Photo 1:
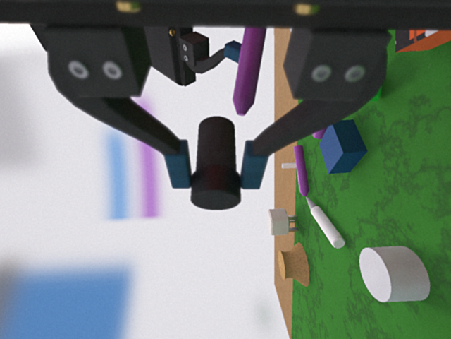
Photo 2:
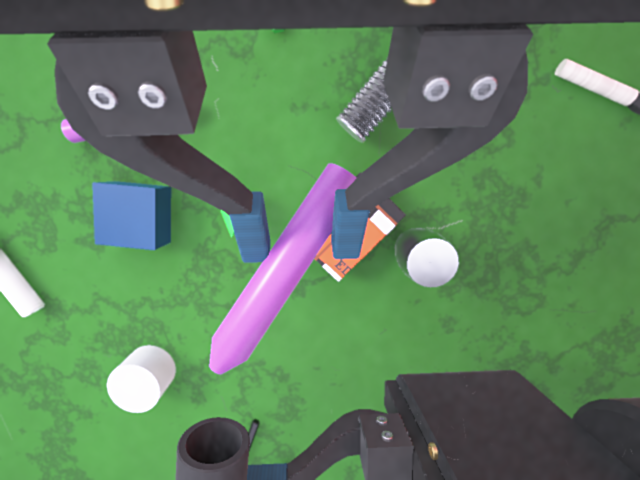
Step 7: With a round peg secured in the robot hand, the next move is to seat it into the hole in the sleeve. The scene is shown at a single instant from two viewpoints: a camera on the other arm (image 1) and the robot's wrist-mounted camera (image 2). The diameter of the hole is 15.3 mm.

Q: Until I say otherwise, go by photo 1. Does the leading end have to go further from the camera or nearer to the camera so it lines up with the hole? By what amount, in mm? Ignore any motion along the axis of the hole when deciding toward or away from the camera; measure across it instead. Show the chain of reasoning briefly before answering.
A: Photo 1: leading end at (240, 114), hole at (216, 128)
Photo 2: leading end at (216, 369), hole at (214, 440)
Let g be the gap along the axis, d the offset away from photo 1's camera, and s the offset to the right in photo 1
s ≈ 13.5 mm
In photo 1 it looks 7.7 mm out along the axis: 0.77 g - 0.64 d + 0.05 s = 7.7
In photo 2 it looks -0.9 mm across the axis (right is positive): -0.96 d + 0.26 s = -0.9
Solving: g = 12.9 mm, d = 4.6 mm
=> 4.6 mm nearer
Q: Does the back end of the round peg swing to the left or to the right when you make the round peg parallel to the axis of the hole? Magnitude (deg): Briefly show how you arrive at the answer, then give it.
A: Leading end at (240, 114)
30 mm back along its center line: (249, 64)
If it were straight, that would be at (238, 79)
The difference has a component of 9.5 px to the right
At about 1.65 px/mm, that's 9.5 / 1.65 = 5.8 mm
Its back end leans asin(5.8 / 30) = 11° that way, so its leading end points to the left
=> 11° left
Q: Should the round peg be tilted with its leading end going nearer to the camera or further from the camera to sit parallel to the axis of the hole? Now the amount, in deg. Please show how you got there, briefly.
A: Leading end at (240, 114)
30 mm back along its center line: (249, 64)
If it were straight, that would be at (238, 79)
The difference has a component of 19.3 px nearer to the camera
At about 1.4 px/mm, that's 19.3 / 1.4 = 13.8 mm
Its back end leans asin(13.8 / 30) = 27° that way, so its leading end points further from the camera
=> 27° nearer
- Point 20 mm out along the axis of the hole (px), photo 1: (217, 101)
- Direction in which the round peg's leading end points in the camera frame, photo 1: [-0.17, 0.98, -0.04]
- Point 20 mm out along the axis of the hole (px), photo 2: (218, 375)
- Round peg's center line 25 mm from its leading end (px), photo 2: (260, 302)
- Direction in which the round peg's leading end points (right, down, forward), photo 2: [-0.55, 0.83, -0.04]
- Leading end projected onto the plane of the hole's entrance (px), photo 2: (213, 406)
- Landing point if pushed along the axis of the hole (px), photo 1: (241, 132)
